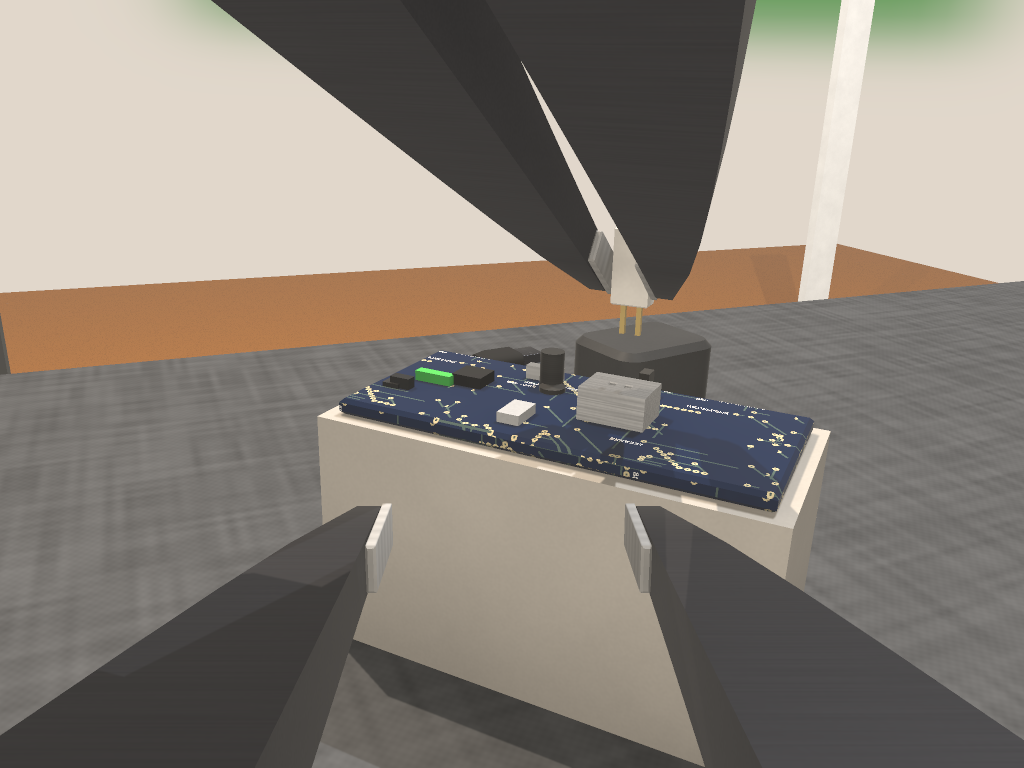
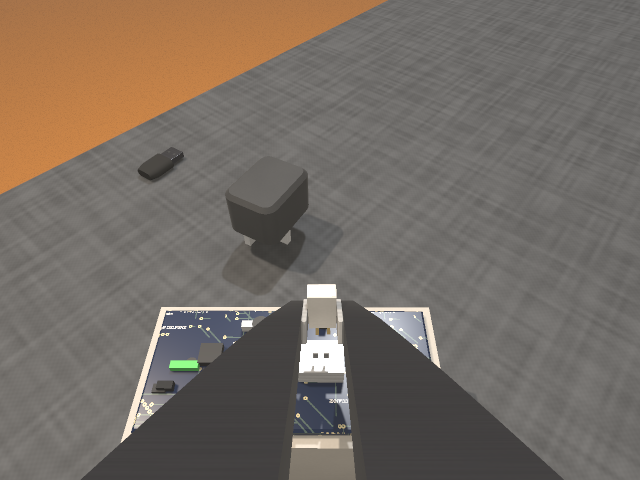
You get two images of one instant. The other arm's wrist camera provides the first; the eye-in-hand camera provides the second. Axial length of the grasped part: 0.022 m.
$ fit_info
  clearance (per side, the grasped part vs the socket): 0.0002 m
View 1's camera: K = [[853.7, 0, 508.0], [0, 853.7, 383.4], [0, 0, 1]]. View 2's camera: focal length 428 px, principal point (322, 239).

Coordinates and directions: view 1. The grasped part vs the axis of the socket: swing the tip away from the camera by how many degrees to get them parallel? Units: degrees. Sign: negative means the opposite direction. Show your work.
Tip at (629, 334)
10 mm back along its center line: (633, 287)
If it were straight, that would be at (633, 288)
The difference has a component of 0.2 px away from the camera
At about 1.07 px/mm, that's 0.2 / 1.07 = 0.2 mm
Its top leans asin(0.2 / 10) = 1° that way, so its tip points toward the camera
Answer: +1

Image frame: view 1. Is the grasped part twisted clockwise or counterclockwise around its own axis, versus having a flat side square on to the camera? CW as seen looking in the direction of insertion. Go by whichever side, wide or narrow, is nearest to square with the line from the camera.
Clockwise

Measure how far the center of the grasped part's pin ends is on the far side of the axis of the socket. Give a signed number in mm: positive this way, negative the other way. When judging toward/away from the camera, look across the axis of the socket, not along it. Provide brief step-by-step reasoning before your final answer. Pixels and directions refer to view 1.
View 1: tip at (629, 334), socket at (620, 384)
View 2: tip at (322, 333), socket at (321, 355)
Let g be the gap along the axis, d the offset away from view 1's camera, and s the offset to the right in view 1
s ≈ 1.2 mm
In view 1 it looks 10.9 mm out along the axis: 0.94 g + 0.33 d = 10.9
In view 2 it looks 6.8 mm out along the axis: 0.45 g + 0.85 d + 0.27 s = 6.8
Solving: g = 11.0 mm, d = 1.8 mm
Answer: +1.8
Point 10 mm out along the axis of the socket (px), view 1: (623, 340)
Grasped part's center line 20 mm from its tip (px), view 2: (321, 295)
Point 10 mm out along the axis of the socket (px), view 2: (320, 340)
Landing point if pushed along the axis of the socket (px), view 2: (322, 349)
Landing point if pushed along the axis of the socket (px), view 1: (626, 382)
